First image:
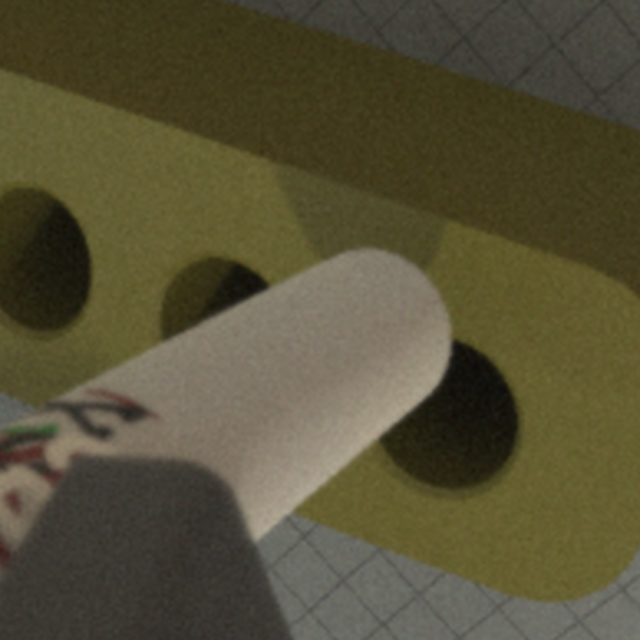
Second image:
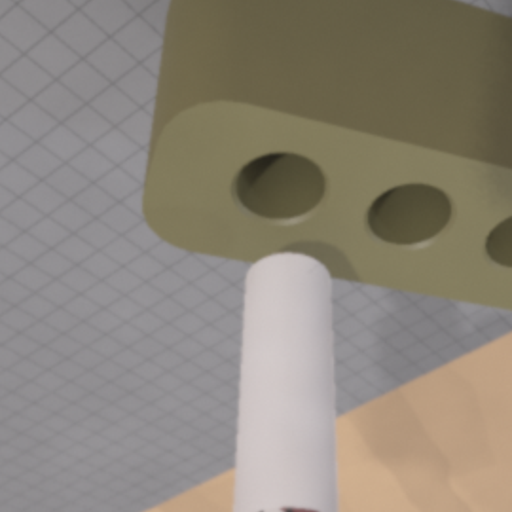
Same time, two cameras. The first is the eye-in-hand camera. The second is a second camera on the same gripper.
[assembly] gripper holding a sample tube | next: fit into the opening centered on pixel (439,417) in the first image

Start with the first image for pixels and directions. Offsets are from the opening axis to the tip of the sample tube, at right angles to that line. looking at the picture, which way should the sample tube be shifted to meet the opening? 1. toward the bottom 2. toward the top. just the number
1
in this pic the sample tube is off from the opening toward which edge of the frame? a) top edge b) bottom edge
a
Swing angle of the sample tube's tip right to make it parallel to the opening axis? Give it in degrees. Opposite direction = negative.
2
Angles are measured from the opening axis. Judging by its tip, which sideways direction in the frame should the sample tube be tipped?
Right
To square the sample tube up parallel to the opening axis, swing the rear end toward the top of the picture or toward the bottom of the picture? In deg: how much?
down, 3 degrees
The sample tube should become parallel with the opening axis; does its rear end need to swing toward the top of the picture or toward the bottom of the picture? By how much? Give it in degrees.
down, 3 degrees
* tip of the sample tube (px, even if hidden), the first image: (377, 329)
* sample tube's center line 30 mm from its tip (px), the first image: (222, 431)
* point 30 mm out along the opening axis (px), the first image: (303, 544)
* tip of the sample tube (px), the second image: (288, 276)
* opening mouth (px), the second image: (280, 190)
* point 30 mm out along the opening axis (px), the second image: (286, 325)
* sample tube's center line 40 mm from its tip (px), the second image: (286, 492)
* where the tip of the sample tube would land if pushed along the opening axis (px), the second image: (286, 237)
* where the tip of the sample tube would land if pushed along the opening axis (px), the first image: (419, 300)
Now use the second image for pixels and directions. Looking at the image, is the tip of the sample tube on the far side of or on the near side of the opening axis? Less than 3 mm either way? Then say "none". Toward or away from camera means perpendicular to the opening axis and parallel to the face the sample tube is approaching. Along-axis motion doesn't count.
far side
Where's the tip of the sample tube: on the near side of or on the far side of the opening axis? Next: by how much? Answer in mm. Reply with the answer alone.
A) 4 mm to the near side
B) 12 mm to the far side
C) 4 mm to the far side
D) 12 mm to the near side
B
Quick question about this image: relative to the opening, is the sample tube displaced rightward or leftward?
It's displaced rightward.
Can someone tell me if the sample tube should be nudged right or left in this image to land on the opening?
It should be nudged left.
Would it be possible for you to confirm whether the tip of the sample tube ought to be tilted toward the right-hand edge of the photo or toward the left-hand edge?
It ought to be tilted toward the left-hand edge.
